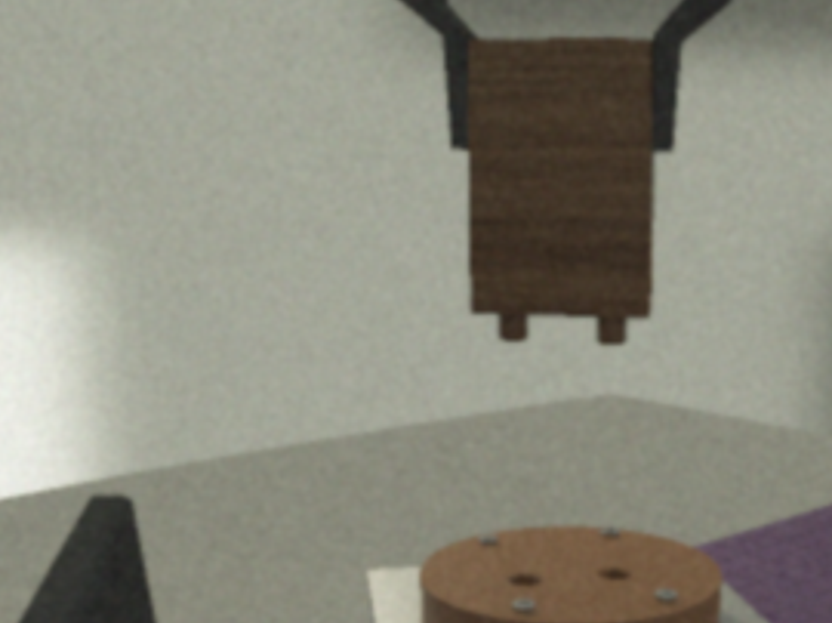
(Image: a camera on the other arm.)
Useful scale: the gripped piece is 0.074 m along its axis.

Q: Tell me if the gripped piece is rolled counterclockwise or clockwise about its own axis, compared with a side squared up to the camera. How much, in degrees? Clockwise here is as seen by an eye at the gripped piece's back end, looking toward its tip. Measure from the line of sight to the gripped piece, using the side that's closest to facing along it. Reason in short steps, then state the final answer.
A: Across its tip, its midline runs from [499, 339] to [625, 344]
Square to the camera, that would run from [498, 340] to [625, 342]
So it's rolled about 7° clockwise
Answer: Clockwise, 7 deg
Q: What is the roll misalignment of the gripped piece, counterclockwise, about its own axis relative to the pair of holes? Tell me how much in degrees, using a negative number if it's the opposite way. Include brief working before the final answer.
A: Across its tip, its midline runs from [499, 339] to [625, 344]
Matched to the pair of holes, that would run from [498, 343] to [623, 340]
So it's rolled about 20° clockwise
Answer: -20
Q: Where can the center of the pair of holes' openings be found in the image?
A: [570, 576]
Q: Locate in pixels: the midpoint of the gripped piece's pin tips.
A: [561, 341]
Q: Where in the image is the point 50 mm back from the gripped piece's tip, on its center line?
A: [563, 138]
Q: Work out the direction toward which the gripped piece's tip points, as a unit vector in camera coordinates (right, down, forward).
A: [0.00, 0.95, 0.32]
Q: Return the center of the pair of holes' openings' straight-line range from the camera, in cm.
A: 28.7 cm
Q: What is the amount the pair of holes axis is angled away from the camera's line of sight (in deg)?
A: 71 deg
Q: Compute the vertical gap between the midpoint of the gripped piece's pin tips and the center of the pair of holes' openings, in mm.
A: 61.1 mm
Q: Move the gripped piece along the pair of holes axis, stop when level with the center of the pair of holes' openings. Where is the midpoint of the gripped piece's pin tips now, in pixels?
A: [561, 577]
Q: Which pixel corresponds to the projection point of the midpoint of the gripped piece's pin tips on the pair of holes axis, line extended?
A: [572, 341]
